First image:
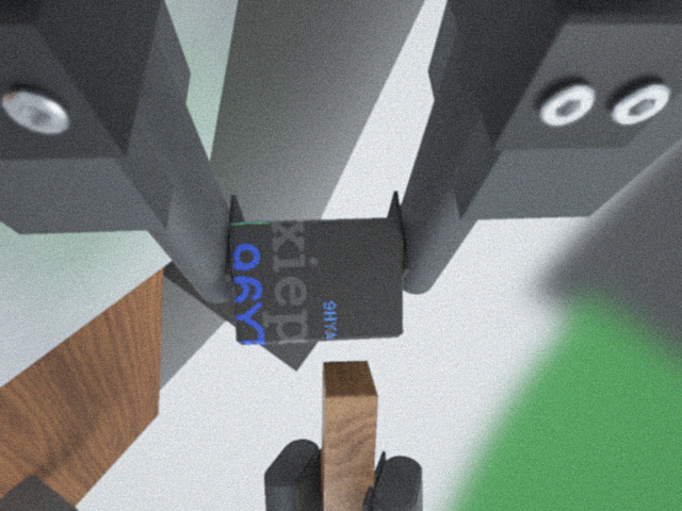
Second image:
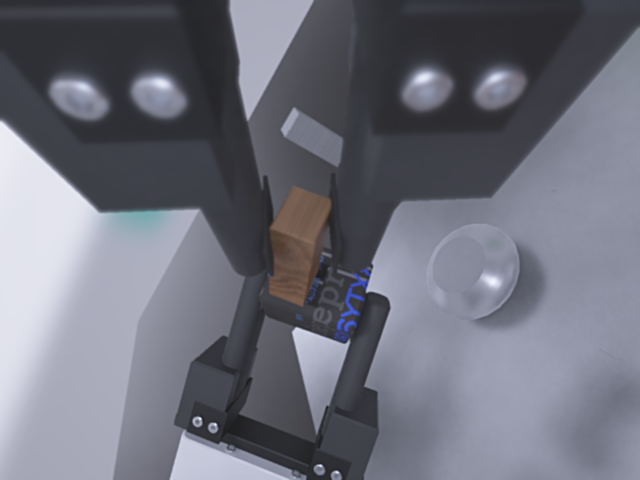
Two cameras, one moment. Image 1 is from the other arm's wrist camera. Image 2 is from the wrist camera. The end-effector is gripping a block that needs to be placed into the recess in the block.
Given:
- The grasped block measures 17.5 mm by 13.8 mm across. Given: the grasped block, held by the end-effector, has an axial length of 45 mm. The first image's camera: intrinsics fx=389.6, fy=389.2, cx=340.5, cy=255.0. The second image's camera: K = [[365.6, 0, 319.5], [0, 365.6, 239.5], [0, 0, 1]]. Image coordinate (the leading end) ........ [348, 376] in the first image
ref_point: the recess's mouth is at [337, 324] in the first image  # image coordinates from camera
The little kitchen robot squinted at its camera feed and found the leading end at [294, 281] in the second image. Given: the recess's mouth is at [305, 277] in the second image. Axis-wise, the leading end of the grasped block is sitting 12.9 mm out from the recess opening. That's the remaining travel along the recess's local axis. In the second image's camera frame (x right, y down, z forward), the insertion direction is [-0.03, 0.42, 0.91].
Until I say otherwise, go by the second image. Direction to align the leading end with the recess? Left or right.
Right
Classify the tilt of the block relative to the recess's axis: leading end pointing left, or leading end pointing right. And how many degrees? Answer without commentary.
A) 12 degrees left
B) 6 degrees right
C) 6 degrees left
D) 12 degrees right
C
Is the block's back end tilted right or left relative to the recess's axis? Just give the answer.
Right
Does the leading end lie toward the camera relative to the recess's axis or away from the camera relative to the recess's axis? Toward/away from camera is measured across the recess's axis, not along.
Toward
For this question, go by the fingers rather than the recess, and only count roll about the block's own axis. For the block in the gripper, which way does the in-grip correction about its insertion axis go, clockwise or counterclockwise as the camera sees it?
counterclockwise
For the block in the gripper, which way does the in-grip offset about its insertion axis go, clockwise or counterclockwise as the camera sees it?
clockwise
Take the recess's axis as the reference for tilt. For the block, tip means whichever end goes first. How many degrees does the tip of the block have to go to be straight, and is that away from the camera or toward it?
8°, away from the camera
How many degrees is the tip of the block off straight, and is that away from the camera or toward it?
8°, toward the camera
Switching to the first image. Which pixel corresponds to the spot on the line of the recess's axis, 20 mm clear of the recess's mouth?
[339, 389]
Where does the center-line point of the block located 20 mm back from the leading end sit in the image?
[346, 436]
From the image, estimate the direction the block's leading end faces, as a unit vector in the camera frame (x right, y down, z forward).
[0.02, -0.96, -0.26]
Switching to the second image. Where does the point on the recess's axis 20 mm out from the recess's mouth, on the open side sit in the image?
[305, 260]
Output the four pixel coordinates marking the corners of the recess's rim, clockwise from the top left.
[296, 253], [329, 264], [315, 303], [281, 292]
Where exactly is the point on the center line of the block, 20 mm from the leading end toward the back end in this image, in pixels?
[297, 256]
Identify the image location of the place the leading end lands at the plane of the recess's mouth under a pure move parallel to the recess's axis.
[295, 291]
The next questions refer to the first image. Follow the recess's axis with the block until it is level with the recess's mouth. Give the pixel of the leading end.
[347, 331]
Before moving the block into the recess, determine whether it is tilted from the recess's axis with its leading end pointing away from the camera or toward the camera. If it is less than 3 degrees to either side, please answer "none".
Toward
